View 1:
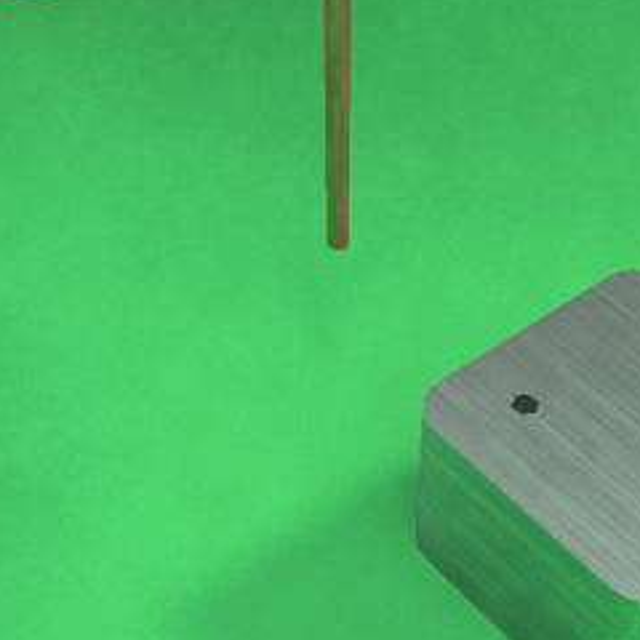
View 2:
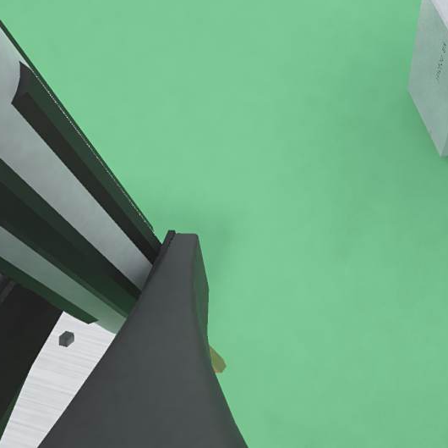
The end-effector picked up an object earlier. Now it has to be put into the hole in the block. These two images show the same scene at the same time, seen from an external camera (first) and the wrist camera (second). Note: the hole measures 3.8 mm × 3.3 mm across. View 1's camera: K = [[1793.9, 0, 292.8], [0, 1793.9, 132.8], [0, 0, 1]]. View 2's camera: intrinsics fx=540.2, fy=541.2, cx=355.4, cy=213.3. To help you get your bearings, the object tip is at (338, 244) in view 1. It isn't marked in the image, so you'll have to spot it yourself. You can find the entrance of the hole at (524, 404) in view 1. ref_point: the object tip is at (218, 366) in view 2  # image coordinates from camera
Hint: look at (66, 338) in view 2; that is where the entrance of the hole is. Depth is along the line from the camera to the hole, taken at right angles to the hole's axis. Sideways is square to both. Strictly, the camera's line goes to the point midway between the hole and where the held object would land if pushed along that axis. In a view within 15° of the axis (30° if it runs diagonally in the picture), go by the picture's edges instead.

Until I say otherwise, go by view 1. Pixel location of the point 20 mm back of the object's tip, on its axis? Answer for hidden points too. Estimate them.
(337, 132)
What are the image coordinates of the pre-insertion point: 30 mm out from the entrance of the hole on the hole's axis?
(544, 234)
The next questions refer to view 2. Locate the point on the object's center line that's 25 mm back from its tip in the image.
(190, 340)
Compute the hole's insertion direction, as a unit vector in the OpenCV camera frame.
[-0.02, 0.44, 0.90]
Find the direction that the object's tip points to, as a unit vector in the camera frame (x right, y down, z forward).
[-0.04, 0.43, 0.90]
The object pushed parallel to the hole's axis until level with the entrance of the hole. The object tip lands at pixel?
(222, 369)
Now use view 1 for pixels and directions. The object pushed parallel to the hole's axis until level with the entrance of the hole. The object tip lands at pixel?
(337, 264)
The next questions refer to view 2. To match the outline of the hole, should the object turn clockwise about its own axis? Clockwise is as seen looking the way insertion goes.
Yes
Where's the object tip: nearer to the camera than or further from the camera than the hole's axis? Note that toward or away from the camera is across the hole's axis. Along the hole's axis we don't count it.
Nearer
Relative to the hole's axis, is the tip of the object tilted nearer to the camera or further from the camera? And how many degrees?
1 degree further
